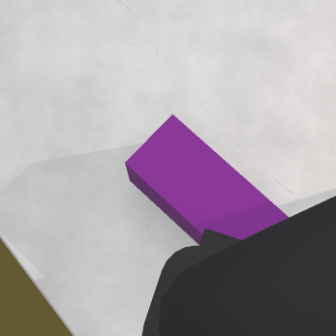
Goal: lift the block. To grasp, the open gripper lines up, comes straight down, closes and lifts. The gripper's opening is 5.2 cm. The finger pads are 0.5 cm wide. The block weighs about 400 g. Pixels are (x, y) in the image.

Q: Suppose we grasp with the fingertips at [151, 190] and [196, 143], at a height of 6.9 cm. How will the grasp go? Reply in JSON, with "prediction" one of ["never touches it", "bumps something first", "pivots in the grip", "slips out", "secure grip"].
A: {"prediction": "never touches it"}
